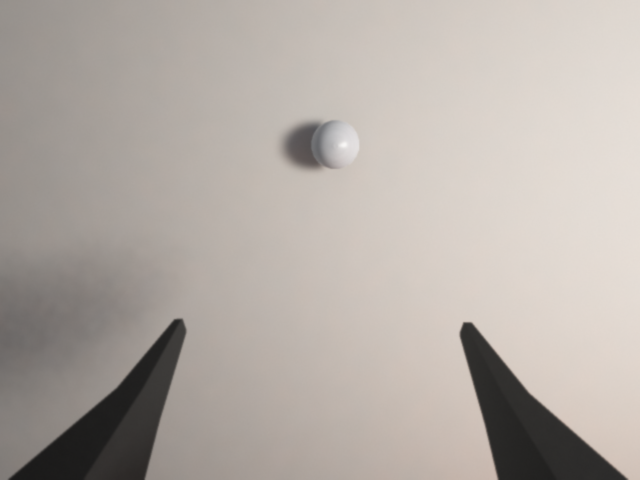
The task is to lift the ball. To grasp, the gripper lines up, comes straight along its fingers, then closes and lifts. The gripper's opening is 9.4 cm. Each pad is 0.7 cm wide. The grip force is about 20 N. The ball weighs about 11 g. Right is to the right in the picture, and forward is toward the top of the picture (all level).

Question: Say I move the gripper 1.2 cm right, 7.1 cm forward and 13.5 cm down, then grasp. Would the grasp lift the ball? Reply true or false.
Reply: false

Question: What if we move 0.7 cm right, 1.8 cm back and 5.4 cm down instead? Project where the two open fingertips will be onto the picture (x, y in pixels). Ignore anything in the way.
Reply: [242, 301] and [430, 303]

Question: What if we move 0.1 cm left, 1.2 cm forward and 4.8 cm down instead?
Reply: [219, 247] and [424, 249]

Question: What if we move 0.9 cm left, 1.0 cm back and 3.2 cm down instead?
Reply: [195, 306] and [411, 308]
